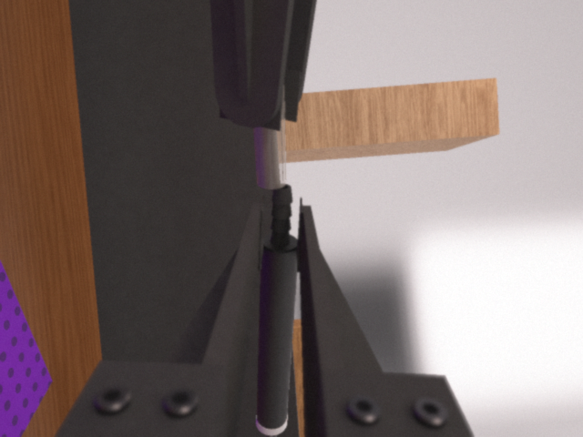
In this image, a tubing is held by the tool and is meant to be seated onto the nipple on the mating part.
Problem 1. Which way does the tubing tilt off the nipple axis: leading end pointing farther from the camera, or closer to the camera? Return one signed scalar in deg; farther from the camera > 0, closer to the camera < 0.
+3

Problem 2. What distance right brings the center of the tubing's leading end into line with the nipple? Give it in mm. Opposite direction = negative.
+4

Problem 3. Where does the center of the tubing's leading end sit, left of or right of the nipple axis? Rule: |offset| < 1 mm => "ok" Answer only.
left

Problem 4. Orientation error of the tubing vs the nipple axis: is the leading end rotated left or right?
right

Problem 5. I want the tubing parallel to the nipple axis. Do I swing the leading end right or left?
left

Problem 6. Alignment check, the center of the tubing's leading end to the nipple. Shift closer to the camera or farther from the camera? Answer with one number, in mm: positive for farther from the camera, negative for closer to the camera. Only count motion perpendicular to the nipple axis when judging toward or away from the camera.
0
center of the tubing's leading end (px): (271,182)
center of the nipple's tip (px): (283,186)
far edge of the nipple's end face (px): (283,183)
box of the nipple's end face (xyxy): [274, 183, 291, 190]
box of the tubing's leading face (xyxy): [257, 176, 286, 190]
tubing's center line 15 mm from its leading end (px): (269,140)
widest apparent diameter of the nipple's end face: 17 px
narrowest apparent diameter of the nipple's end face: 7 px
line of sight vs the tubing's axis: 62°
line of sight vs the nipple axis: 65°
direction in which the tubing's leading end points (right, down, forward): [0.02, 0.85, 0.53]
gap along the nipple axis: 1 mm
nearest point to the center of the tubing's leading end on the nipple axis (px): (283,183)
